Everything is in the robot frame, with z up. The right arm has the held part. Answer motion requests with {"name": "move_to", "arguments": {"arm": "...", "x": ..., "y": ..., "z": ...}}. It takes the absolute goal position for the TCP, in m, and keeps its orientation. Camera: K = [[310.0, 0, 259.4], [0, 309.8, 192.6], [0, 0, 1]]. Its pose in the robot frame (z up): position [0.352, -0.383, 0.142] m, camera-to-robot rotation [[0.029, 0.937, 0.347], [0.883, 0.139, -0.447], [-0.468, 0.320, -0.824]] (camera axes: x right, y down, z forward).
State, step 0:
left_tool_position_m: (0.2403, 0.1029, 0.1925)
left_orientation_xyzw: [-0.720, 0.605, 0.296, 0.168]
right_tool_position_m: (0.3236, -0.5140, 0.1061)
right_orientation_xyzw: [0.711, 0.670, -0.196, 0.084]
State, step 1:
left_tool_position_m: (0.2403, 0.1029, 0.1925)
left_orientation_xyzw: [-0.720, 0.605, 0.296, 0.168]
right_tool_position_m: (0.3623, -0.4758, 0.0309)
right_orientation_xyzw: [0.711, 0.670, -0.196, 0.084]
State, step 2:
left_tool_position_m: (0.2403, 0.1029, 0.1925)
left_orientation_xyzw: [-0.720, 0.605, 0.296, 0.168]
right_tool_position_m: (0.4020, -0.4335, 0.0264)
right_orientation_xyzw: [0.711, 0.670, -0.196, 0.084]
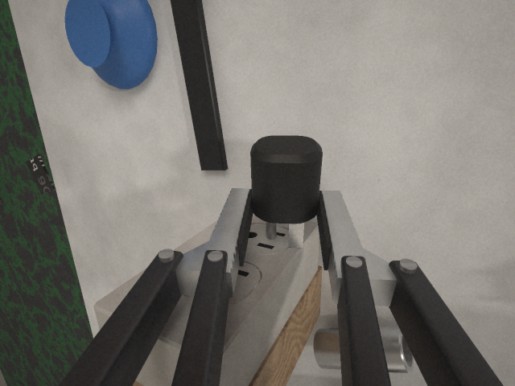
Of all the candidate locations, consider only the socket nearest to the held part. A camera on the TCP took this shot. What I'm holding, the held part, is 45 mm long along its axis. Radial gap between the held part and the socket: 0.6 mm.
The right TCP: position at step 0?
(0.3236, -0.5140, 0.1061)
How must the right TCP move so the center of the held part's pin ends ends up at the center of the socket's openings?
{"name": "move_to", "arguments": {"arm": "right", "x": 0.4035, "y": -0.4441, "z": 0.0280}}
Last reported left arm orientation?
[-0.720, 0.605, 0.296, 0.168]
